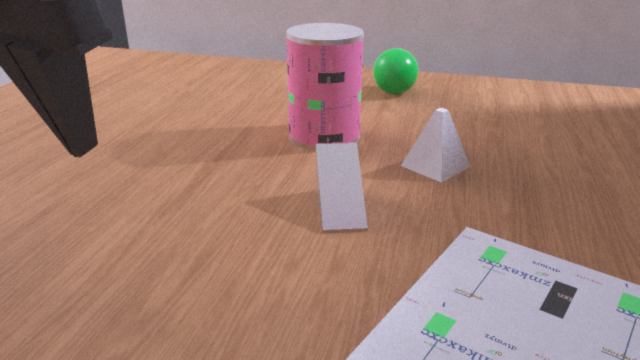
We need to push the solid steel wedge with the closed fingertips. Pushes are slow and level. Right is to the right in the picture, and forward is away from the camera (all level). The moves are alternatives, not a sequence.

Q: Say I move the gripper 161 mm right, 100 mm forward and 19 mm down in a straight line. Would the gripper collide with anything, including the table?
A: No.

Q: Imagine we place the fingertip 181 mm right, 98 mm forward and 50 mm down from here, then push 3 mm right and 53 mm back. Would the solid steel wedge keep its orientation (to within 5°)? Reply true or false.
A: true

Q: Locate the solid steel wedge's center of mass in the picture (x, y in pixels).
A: (338, 187)

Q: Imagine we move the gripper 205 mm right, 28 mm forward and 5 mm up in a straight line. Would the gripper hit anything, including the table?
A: No
